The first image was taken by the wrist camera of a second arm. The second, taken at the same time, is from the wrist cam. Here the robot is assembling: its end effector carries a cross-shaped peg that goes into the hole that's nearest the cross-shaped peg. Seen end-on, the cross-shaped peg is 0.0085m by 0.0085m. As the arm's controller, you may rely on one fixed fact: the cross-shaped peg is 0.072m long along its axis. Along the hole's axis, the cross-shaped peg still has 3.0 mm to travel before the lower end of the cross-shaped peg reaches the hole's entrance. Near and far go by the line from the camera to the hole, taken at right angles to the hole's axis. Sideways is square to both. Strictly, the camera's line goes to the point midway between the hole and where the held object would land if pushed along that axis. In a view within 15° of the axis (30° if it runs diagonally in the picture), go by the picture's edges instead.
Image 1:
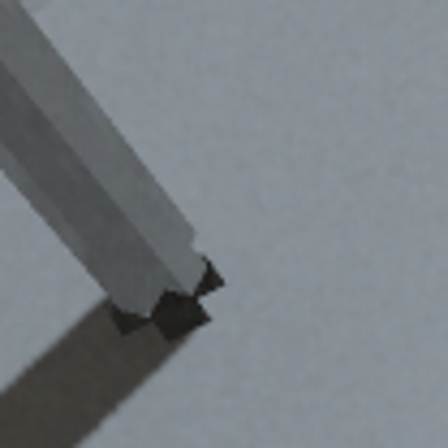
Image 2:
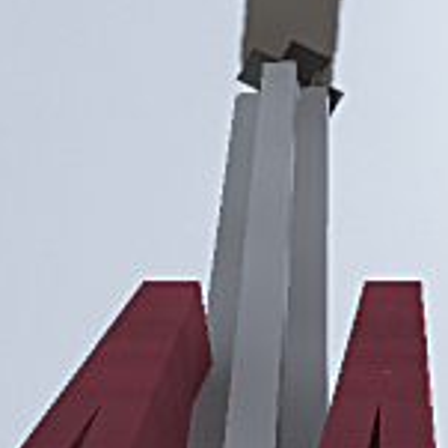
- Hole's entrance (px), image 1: (164, 294)
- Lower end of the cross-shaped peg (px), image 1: (158, 271)
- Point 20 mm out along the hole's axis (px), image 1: (116, 130)
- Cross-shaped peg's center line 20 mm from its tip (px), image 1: (41, 126)
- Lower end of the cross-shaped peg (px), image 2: (283, 104)
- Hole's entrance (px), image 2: (290, 86)
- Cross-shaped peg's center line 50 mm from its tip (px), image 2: (264, 384)
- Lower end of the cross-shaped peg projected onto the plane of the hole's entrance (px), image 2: (289, 87)
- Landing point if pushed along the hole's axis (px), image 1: (165, 293)
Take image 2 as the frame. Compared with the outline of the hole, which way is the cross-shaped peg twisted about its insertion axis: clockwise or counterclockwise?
It's twisted counterclockwise.
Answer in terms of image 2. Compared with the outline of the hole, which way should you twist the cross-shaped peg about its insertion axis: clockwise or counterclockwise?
Twist it clockwise.
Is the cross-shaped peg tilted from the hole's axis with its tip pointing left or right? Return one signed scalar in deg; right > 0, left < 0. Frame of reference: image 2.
-6.3
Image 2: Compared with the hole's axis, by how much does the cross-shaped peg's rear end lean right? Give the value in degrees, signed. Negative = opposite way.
6.3
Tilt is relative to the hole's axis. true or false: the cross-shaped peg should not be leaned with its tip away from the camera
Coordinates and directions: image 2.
true
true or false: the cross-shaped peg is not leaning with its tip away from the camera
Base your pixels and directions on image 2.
false
